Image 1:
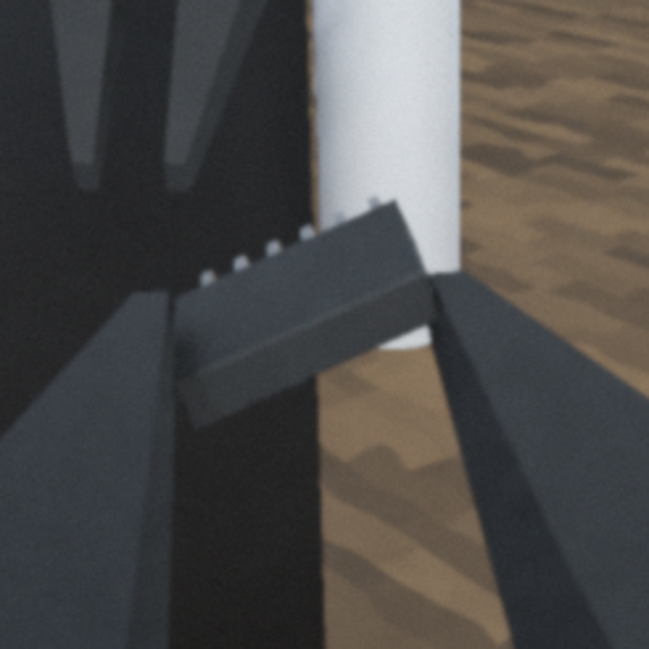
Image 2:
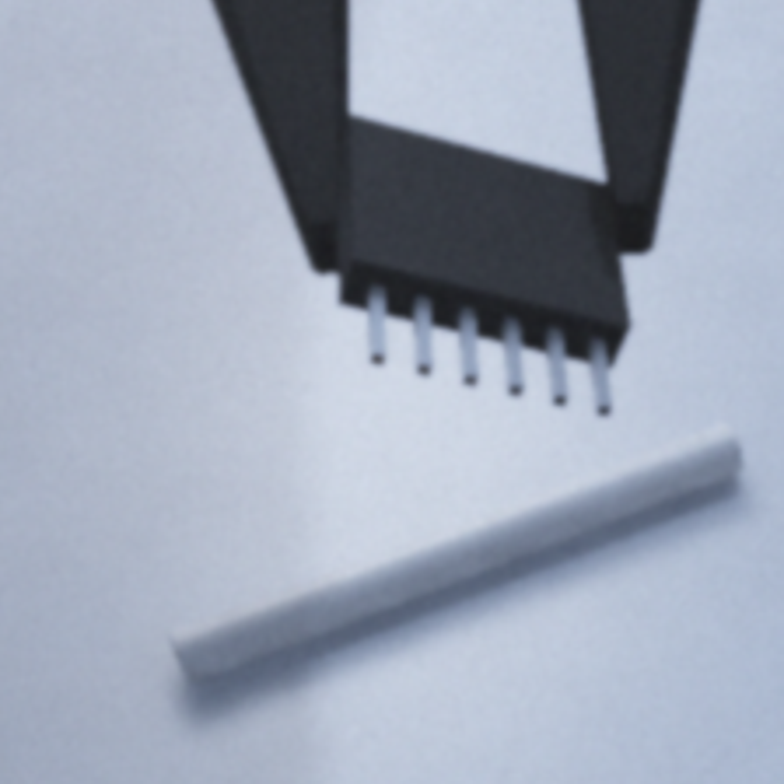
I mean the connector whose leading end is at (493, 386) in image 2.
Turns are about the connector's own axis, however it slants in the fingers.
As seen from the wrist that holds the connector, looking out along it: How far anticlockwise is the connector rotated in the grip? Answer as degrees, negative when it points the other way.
21.7
